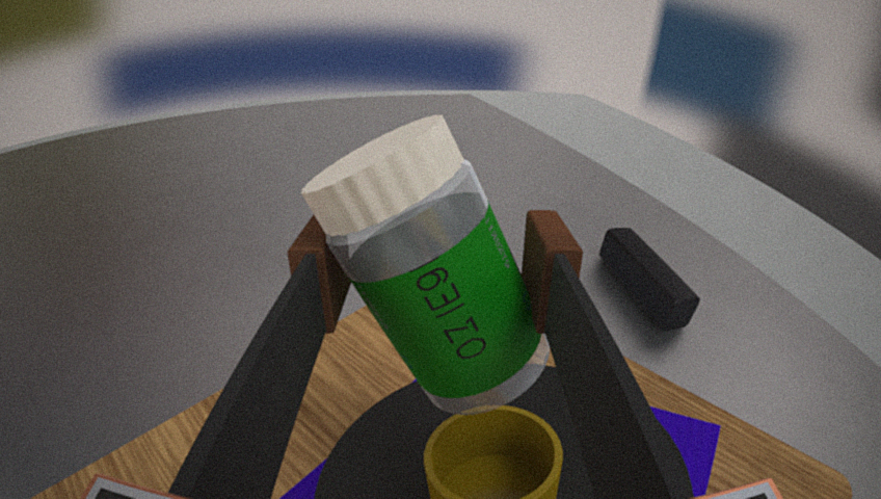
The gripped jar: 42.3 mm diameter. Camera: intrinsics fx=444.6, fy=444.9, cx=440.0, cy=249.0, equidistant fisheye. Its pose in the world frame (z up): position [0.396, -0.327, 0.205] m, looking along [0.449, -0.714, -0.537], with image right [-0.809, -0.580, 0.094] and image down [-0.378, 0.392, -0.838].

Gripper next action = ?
Tilt the gripped jar's tail end 21 degrees right, pivoting on its leading end. Move the gripped jar 1 mm right and 8 mm towards the camera. Then slide it straight in.

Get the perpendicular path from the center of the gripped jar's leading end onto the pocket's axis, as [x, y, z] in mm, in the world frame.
[-4.6, 5.9, 1.0]

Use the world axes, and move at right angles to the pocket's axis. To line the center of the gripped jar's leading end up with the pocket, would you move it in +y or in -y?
+y
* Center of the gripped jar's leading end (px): (488, 366)
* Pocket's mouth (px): (493, 452)
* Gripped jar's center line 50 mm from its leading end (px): (416, 236)
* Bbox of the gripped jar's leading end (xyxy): [434, 326, 545, 413]
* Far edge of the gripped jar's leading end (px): (486, 330)
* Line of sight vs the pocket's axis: 38 degrees
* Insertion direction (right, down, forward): [0.09, 0.90, 0.42]
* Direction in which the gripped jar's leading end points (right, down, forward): [0.43, 0.81, 0.39]
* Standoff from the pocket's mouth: 35 mm
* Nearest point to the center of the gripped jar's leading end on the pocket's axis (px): (491, 382)
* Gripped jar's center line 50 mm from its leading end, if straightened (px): (481, 219)
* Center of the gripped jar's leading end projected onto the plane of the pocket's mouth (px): (490, 437)
